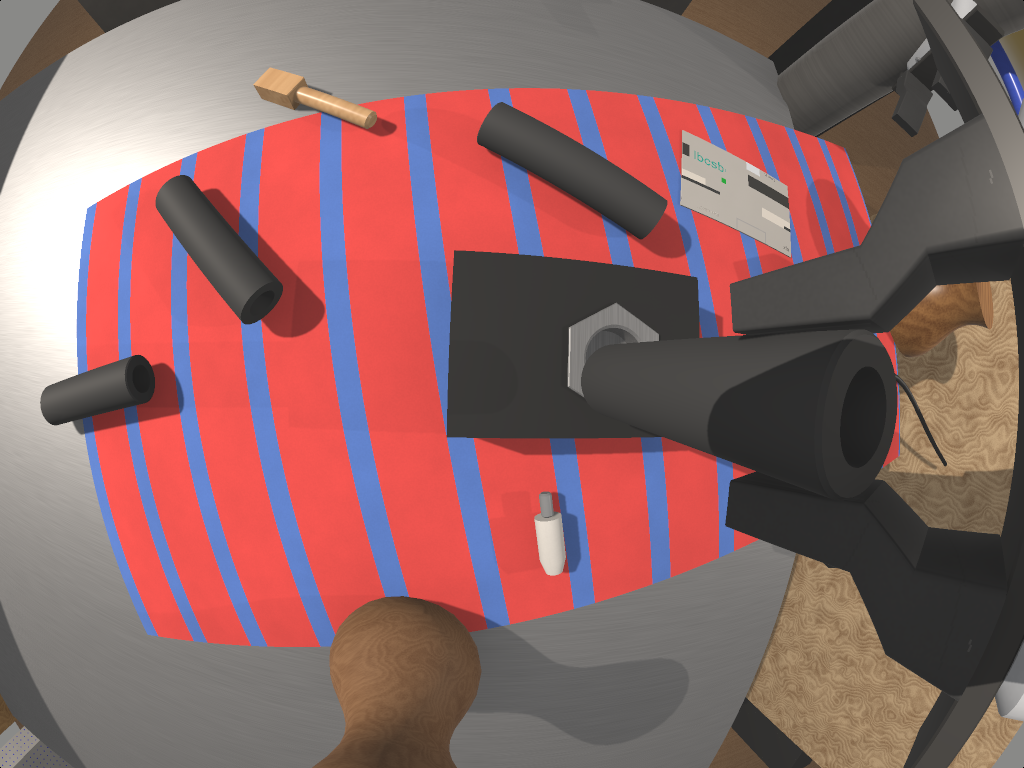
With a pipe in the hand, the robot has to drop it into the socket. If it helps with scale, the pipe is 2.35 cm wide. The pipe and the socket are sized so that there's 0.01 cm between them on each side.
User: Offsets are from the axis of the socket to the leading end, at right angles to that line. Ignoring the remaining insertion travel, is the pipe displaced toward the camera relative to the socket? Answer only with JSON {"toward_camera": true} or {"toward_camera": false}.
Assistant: {"toward_camera": true}
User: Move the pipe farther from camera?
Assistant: Yes
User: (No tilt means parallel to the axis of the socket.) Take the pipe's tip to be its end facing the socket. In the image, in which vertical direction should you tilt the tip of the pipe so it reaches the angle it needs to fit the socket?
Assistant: Down
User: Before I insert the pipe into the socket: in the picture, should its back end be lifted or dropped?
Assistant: Lifted
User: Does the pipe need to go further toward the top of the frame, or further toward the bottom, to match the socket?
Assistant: Further toward the top
